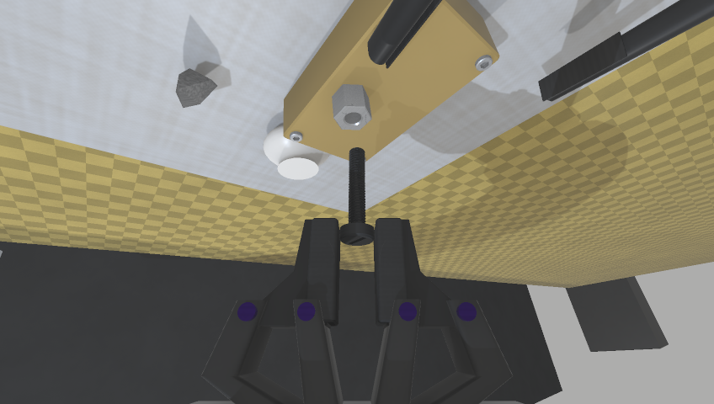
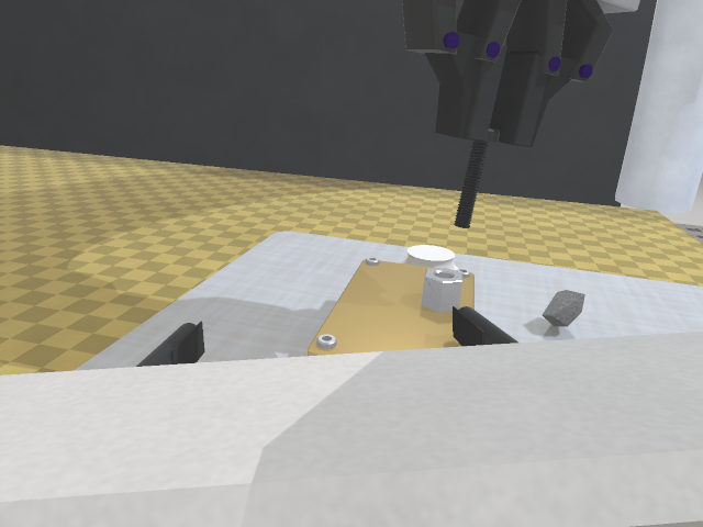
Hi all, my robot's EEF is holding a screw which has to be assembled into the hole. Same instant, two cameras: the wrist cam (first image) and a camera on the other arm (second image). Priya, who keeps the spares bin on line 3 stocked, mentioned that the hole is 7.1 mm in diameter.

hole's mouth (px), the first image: [353, 119]
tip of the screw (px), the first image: [357, 151]
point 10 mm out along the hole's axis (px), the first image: [355, 138]
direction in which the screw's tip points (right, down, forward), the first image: [0.00, -0.90, 0.44]
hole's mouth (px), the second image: [444, 274]
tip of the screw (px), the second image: [461, 226]
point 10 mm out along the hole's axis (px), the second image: [447, 249]
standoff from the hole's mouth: 21.1 mm
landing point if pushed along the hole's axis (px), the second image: [454, 280]
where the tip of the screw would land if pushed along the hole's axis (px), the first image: [351, 108]

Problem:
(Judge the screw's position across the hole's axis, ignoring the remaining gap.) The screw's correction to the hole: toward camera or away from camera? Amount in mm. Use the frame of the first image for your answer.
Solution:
Away from camera, 6.2 mm.

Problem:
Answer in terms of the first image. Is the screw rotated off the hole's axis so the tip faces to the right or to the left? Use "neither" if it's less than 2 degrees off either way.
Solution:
right

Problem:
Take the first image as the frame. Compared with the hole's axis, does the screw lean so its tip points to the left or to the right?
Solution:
right
